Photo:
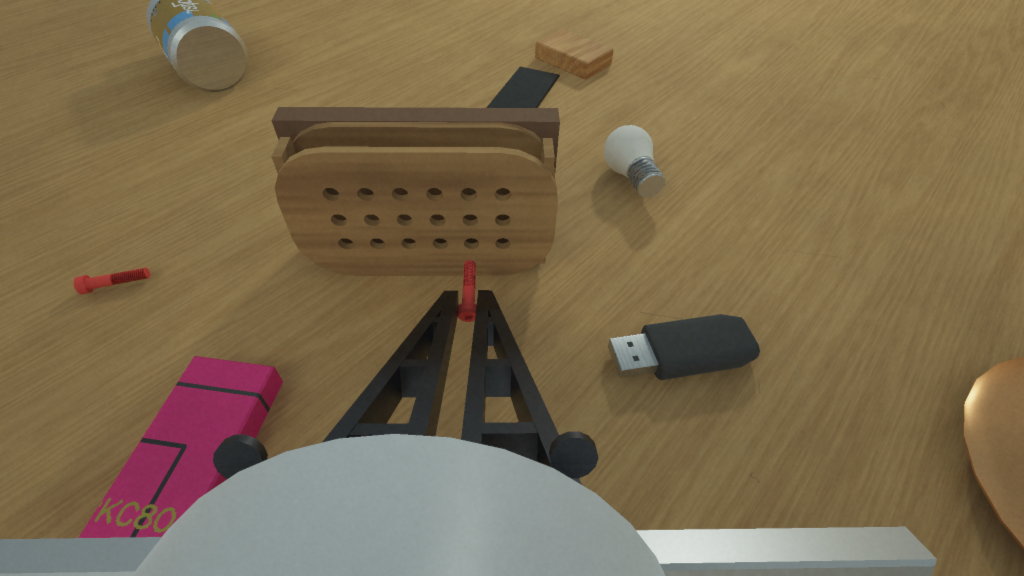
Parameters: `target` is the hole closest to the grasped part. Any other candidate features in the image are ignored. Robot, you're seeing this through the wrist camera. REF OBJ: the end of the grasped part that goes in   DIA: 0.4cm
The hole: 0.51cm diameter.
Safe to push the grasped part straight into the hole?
Yes. It's lined up and straight, so slide it straight in.
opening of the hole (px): (471, 243)
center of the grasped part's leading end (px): (470, 263)
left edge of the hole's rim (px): (464, 243)
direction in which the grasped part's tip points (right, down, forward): [-0.02, -0.75, 0.66]
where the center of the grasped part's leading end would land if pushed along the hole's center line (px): (470, 243)
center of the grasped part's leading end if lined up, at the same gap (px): (470, 264)
